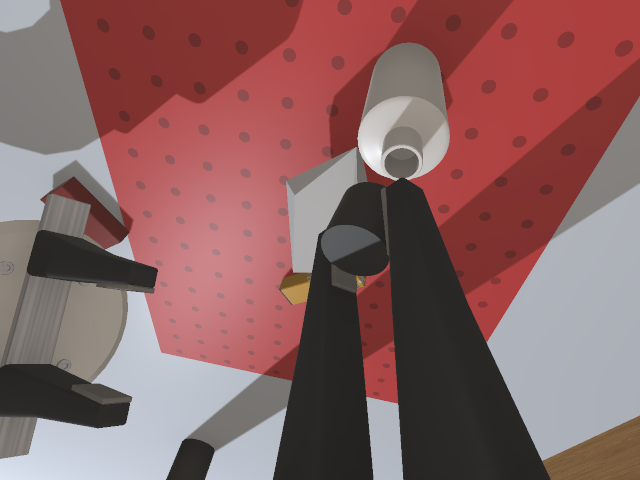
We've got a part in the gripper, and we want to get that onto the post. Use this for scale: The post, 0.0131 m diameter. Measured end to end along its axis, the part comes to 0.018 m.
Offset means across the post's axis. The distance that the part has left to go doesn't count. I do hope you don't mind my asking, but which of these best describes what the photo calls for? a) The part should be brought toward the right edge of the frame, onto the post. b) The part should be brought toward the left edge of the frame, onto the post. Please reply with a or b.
a
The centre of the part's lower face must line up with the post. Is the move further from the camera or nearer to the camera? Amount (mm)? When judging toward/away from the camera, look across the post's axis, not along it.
nearer, 2 mm
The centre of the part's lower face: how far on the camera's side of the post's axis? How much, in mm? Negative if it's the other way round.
-2
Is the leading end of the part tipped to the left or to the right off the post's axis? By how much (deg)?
right, 10°
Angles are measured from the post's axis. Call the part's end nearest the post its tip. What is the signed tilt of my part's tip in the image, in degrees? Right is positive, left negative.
10°
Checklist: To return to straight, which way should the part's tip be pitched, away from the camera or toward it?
The tip should be pitched 5° away from the camera.
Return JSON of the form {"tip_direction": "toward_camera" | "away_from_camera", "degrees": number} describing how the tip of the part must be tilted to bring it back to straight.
{"tip_direction": "away_from_camera", "degrees": 5}
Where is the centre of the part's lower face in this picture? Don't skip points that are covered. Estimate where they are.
(372, 207)
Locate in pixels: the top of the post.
(401, 163)
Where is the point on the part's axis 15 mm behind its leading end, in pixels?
(357, 244)
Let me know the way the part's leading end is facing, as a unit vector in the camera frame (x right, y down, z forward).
[0.34, -0.67, 0.66]
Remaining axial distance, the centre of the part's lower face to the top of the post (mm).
22 mm
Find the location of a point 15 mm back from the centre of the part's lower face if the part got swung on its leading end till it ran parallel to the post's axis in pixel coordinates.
(368, 242)
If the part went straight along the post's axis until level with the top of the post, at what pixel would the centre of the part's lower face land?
(378, 166)
